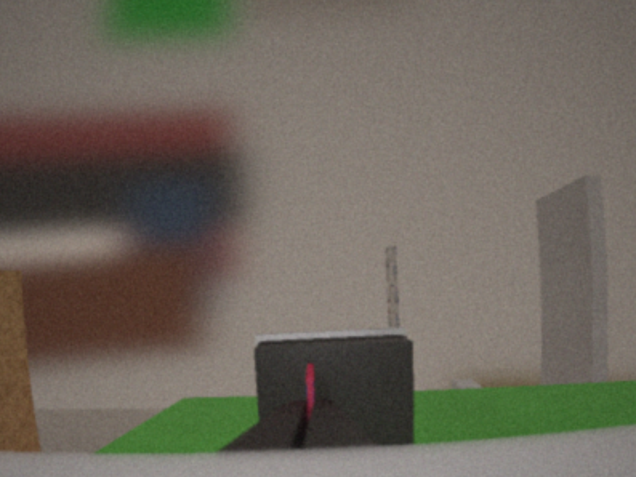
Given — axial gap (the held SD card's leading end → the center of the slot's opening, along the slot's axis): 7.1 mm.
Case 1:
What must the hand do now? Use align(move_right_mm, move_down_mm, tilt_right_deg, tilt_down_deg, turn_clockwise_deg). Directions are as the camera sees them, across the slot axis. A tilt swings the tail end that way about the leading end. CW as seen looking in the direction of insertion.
align(-0.1, 0.0, 0, 0, 0)
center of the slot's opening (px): (311, 391)
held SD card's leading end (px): (312, 395)
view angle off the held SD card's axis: 12°
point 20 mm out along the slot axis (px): (311, 402)
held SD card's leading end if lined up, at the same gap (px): (311, 395)
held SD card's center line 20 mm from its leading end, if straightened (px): (311, 407)
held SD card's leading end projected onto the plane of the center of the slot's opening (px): (312, 391)
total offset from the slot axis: 0 mm
